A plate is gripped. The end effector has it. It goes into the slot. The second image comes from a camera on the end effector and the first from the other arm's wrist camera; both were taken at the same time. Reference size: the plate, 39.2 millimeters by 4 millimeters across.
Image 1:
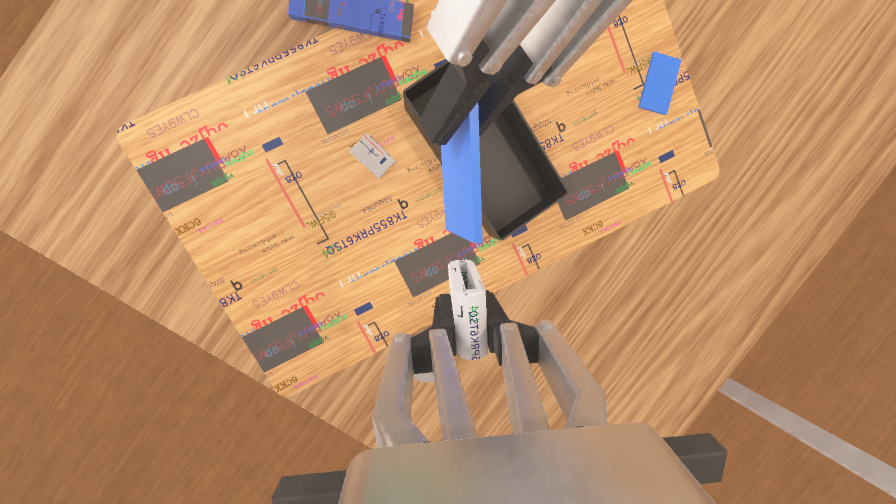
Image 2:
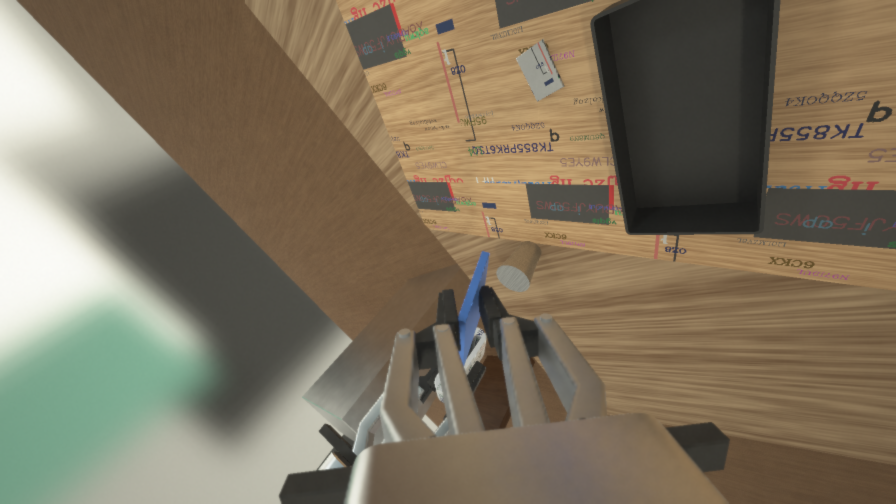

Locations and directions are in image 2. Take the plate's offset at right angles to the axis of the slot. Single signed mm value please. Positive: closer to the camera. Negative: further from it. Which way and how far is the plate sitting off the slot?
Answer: -6.9
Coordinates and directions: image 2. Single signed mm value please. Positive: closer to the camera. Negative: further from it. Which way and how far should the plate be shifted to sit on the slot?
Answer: 6.9
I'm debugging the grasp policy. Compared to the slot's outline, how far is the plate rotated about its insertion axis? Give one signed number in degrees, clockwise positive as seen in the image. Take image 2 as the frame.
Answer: -16°
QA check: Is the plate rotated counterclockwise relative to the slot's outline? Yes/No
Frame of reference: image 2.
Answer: Yes
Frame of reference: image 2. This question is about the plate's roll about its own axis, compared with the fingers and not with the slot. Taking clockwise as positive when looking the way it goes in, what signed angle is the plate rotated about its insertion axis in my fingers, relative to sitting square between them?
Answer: 25°
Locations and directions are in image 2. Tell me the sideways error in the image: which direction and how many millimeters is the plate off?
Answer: Right, 4.0 mm
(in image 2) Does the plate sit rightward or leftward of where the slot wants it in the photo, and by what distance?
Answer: Rightward, 4.0 mm
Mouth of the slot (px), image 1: [466, 273]
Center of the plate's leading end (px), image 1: [462, 235]
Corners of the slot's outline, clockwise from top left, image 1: [458, 262], [466, 261], [476, 288], [465, 289]
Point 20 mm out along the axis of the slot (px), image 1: [463, 233]
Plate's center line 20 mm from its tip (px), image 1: [460, 194]
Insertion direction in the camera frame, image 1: [0.07, 0.97, 0.23]
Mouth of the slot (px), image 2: [462, 359]
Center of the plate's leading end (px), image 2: [469, 339]
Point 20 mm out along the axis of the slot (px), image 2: [462, 348]
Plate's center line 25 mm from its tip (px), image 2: [470, 323]
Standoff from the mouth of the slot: 17.2 mm
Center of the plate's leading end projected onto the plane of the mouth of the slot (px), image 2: [468, 349]
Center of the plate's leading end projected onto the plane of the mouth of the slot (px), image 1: [464, 268]
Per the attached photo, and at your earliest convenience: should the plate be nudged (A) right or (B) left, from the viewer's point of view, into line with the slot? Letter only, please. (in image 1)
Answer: A
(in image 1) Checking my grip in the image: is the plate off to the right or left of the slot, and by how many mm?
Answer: Left, 1.0 mm
